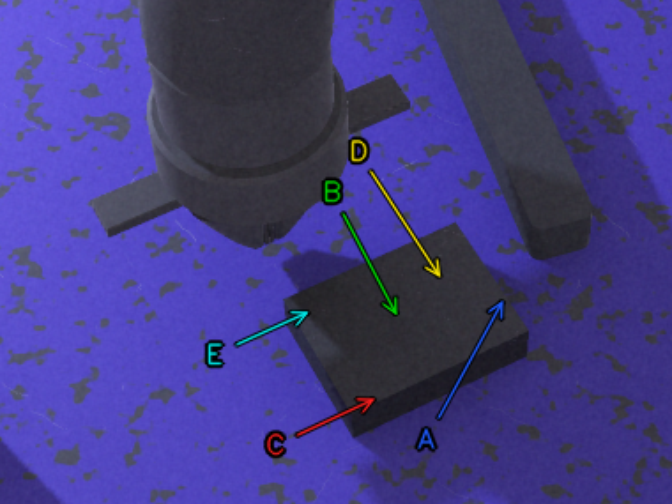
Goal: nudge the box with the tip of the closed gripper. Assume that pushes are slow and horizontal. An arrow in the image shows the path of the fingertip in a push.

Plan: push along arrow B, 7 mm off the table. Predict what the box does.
It slides along with almost no turn.
